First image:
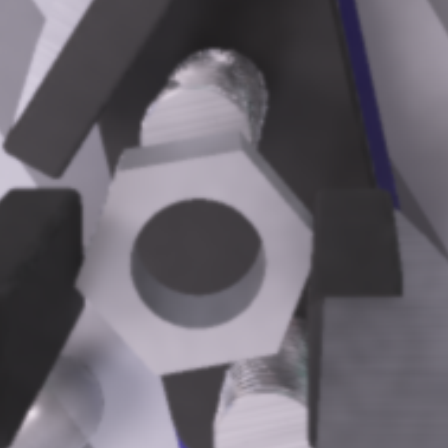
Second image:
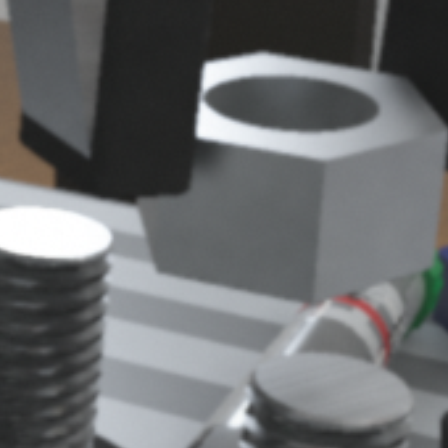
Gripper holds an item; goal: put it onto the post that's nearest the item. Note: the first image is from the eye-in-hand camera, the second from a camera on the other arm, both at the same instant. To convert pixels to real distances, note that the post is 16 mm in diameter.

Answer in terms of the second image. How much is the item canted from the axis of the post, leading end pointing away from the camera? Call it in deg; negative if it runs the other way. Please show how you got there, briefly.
If it were straight, the item would be seen about 71° from end-on
It's seen about 67° from end-on
Its back end leans 71 - 67 = 4° closer to the camera, so its leading end points farther from the camera
Answer: 4

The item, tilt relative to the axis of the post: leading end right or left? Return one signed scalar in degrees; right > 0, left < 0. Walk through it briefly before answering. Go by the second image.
Leading end at (281, 239)
10 mm back along its center line: (288, 139)
If it were straight, that would be at (295, 137)
The difference has a component of 6.4 px left
At about 10.84 px/mm, that's 6.4 / 10.84 = 0.6 mm
Its back end leans asin(0.6 / 10) = 3° that way, so its leading end points right
Answer: 3

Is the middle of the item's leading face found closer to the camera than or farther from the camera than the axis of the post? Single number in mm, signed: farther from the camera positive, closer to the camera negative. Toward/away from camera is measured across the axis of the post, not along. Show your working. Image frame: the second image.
The second image: leading end at (281, 239), post at (332, 384)
The first image: leading end at (199, 235), post at (197, 141)
Let g be the gap along the axis, d the offset away from the second image's camera, and s the offset to the right in the second image
s ≈ -6.8 mm
In the second image it looks 12.7 mm out along the axis: 0.92 g + 0.4 d + 0.01 s = 12.7
In the first image it looks 10.9 mm out along the axis: 0.24 g + 0.95 d - 0.19 s = 10.9
Solving: g = 10.7 mm, d = 7.4 mm
Answer: 7.4

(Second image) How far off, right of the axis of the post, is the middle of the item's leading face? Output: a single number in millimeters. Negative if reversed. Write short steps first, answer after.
Leading end at (281, 239), post at (332, 384)
Gap along the axis ≈ 10.7 mm
Pushed straight on, it lands at (266, 343)
Its miss has a component of 71.6 px left
Scale that way ≈ 10.57 px/mm
Offset = 71.6 / 10.57 = 6.8 mm
Answer: -6.8
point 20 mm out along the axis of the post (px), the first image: (181, 177)
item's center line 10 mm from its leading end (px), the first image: (198, 255)
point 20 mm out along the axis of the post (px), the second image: (365, 179)
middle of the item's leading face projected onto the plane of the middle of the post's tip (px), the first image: (206, 213)

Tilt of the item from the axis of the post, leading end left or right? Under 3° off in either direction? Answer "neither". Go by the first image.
left
